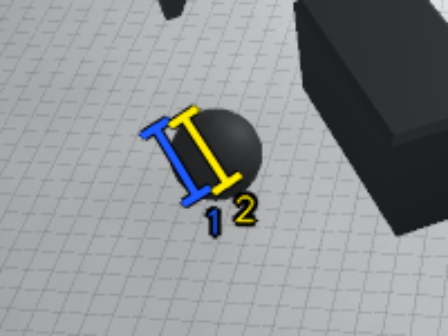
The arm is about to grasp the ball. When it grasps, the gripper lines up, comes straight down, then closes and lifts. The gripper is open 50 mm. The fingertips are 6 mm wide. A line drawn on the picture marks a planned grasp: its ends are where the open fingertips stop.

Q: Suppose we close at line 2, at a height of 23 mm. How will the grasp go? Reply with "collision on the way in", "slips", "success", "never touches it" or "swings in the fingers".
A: success
